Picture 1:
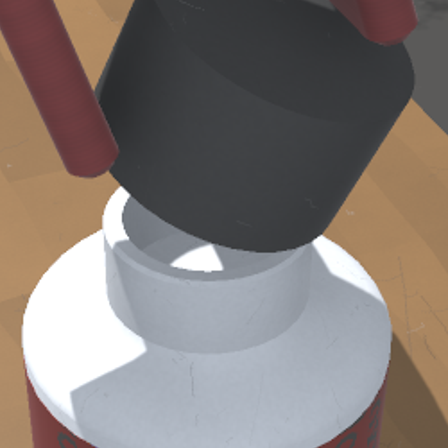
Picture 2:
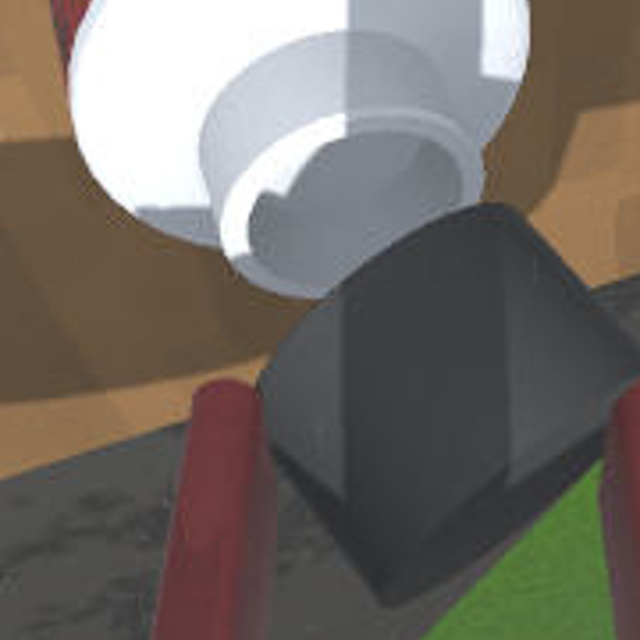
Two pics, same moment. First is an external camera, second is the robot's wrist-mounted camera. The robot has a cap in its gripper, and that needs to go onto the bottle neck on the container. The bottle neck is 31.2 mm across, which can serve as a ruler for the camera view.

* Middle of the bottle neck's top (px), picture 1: (208, 215)
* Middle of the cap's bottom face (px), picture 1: (214, 154)
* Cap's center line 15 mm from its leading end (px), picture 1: (258, 73)
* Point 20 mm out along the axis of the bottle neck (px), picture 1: (209, 100)
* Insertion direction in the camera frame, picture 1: [-0.03, 0.77, 0.64]
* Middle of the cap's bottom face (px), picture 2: (389, 323)
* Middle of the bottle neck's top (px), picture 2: (357, 213)
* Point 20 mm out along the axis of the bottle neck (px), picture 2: (409, 353)
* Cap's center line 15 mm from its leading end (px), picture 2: (474, 428)
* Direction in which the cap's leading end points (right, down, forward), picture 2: [-0.60, -0.72, 0.35]
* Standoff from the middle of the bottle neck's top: 13.4 mm
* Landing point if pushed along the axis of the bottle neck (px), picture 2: (355, 234)
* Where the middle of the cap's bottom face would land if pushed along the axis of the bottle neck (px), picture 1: (213, 230)
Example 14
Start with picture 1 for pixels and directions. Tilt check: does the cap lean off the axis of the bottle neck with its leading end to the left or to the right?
Left
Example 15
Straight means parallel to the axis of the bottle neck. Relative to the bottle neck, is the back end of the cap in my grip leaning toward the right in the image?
Yes
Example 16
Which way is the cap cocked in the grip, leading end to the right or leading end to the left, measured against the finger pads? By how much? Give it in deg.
37° left
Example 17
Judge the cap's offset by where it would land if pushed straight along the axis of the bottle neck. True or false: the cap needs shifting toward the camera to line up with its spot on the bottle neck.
False
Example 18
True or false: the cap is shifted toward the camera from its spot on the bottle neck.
True
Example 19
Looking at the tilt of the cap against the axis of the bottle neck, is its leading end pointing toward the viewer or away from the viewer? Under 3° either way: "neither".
Away
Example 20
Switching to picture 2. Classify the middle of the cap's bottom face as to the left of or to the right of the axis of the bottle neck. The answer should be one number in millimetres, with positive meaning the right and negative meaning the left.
-1.0
